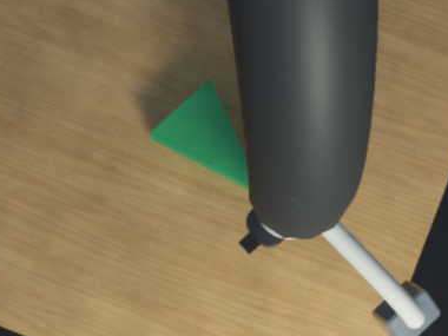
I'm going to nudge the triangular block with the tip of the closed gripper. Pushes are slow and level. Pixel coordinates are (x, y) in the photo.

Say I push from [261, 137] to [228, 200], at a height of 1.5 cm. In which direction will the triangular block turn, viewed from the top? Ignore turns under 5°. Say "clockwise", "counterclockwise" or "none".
clockwise
